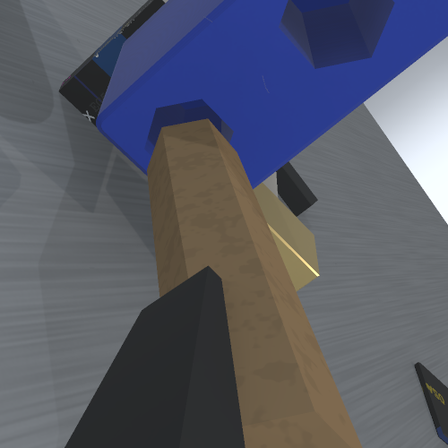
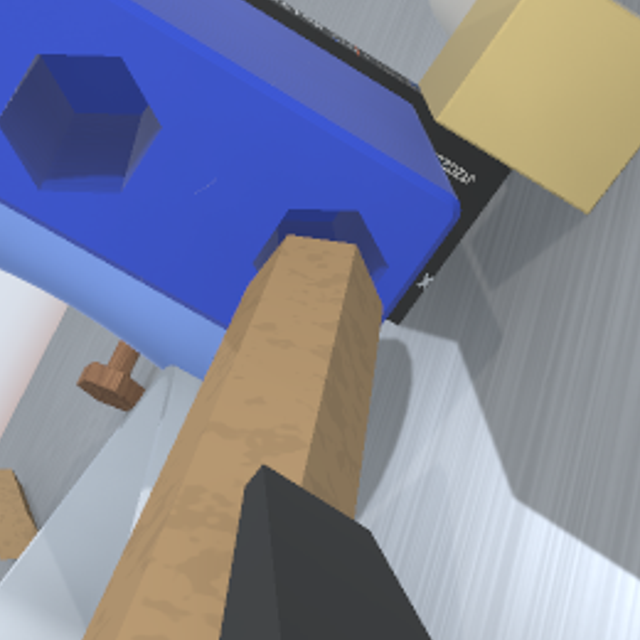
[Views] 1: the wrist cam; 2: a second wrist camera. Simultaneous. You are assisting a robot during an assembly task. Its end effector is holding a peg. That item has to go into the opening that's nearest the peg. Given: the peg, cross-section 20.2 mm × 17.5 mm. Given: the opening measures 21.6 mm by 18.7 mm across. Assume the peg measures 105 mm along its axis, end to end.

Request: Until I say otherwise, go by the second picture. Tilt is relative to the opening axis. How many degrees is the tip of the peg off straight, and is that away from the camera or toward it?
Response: 7°, away from the camera
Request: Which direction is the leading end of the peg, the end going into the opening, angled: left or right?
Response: right
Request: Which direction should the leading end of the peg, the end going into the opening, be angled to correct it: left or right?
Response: left
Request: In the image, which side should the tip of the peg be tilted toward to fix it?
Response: Left
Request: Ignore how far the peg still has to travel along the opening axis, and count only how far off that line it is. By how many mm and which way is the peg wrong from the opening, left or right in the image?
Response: 2 mm left
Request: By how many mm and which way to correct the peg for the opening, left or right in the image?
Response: 2 mm right
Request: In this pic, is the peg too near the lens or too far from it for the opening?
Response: Too near
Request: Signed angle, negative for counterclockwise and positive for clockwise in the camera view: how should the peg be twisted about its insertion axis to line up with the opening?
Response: -4°
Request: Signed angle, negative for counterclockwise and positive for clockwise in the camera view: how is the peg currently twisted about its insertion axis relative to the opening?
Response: 4°
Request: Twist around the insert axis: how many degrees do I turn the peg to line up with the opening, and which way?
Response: 4°, counterclockwise
